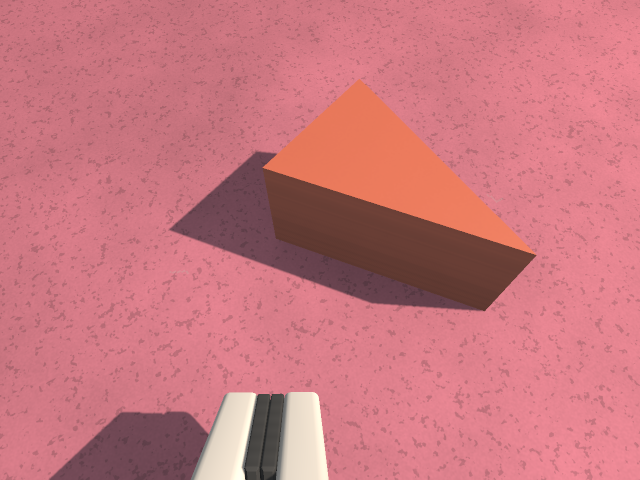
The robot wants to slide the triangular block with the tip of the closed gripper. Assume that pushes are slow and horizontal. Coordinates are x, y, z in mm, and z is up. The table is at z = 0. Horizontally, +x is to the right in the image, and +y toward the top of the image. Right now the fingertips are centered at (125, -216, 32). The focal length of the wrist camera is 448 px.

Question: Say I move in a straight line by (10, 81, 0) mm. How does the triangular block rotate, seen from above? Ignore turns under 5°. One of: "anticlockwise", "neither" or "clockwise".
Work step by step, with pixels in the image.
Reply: The push goes from (272, 421) to (319, 120).
In the image, it goes mostly up.
The center of mass is at (372, 200). Projected to the push's height, it's at (377, 172).
The push's line passes left of the center of mass.
Pushing up, left of the center of mass, turns it clockwise.
Answer: clockwise

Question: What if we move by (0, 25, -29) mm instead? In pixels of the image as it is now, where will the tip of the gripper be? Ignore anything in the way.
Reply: (287, 339)

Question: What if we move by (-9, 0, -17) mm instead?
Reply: (241, 430)

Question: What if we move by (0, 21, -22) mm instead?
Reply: (284, 348)
